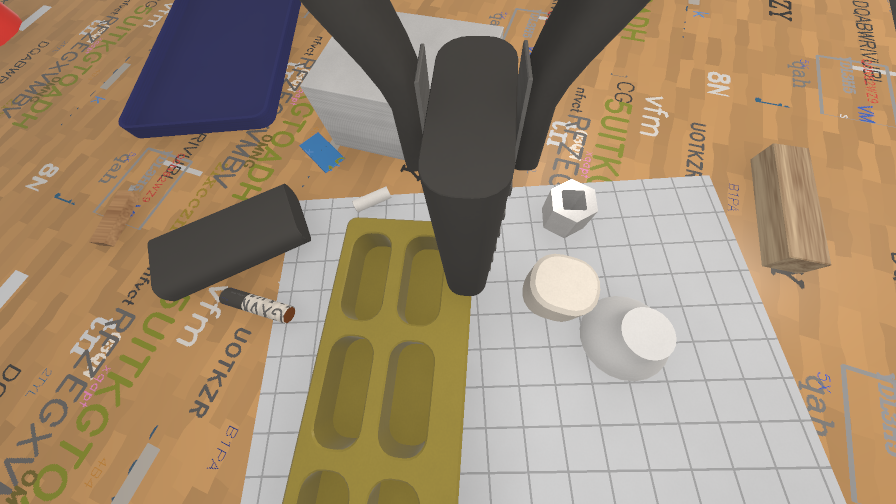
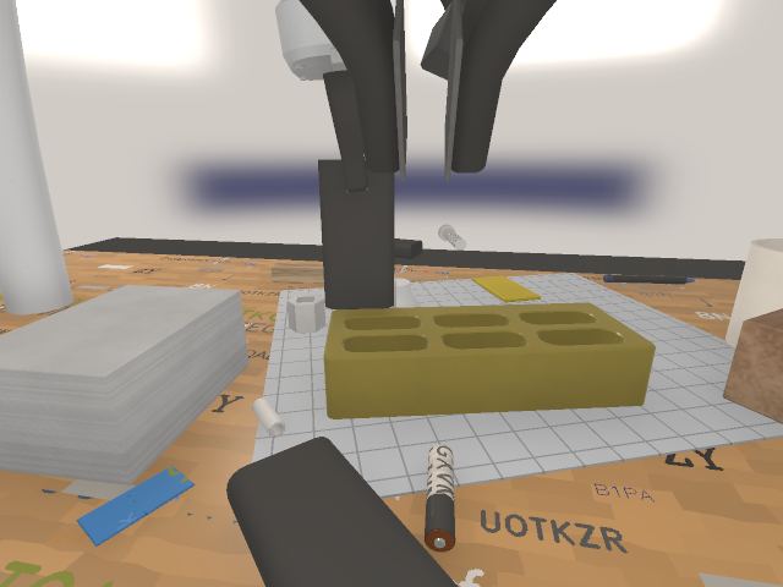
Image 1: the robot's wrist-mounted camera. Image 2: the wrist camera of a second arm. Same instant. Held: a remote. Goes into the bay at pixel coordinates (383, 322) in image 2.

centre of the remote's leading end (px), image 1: [468, 252]
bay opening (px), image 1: [421, 277]
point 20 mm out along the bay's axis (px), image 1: [414, 265]
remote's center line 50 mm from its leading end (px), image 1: [469, 199]
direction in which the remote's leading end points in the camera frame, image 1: [0.06, 0.35, 0.94]
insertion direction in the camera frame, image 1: [0.06, 0.35, 0.93]
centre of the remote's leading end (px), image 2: [359, 304]
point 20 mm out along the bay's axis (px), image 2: [382, 289]
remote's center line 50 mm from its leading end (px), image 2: [358, 225]
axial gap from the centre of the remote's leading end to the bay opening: 4 mm
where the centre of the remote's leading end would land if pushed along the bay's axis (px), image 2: [360, 309]
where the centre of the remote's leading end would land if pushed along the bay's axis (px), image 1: [468, 255]

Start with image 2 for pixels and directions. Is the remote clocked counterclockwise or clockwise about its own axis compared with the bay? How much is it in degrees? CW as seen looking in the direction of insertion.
clockwise, 1 deg

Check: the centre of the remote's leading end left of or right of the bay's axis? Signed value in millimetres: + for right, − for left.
-14

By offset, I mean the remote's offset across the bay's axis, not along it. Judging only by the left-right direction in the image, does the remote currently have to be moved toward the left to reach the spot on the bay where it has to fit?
No

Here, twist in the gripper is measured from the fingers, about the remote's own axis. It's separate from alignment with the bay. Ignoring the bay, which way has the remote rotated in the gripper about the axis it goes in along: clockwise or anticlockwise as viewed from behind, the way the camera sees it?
clockwise

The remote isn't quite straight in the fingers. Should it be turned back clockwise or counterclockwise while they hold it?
It should be turned back counterclockwise, 3 degrees.

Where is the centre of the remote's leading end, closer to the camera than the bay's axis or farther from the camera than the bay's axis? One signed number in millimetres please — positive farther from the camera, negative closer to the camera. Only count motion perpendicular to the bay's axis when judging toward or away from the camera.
22

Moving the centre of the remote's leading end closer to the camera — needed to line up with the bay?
yes

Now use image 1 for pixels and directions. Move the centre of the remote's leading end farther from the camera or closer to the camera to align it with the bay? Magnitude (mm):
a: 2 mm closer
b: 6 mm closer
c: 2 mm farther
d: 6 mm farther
b

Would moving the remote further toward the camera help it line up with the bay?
Yes
